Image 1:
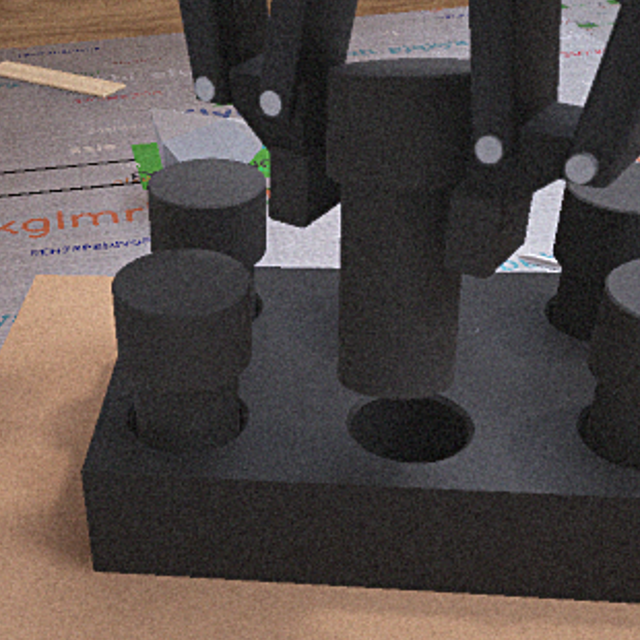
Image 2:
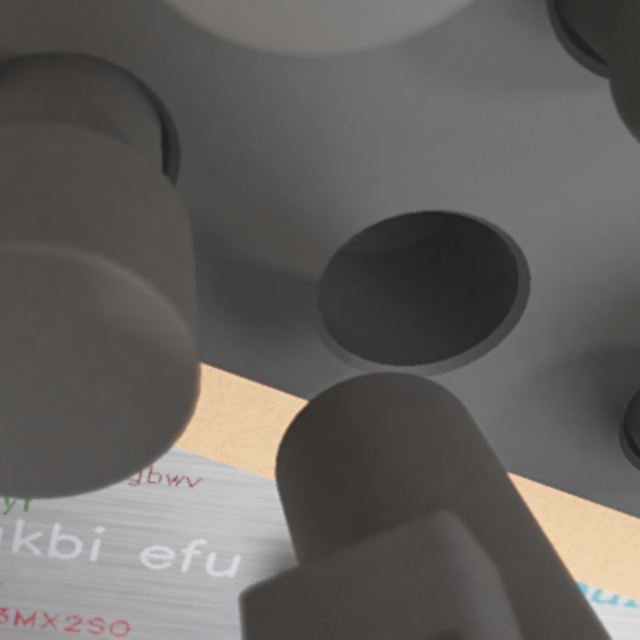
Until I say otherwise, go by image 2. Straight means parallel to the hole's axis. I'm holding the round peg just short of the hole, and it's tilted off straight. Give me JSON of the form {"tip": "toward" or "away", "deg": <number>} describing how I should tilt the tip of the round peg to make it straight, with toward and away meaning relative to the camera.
{"tip": "toward", "deg": 9}

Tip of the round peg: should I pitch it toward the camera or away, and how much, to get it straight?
Toward, 9°

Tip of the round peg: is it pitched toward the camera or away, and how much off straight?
Away, 9°

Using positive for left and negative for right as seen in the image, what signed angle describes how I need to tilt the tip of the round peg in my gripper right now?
-7°

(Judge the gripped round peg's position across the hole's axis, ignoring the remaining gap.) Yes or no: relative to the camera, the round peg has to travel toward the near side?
Yes

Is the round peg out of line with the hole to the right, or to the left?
left
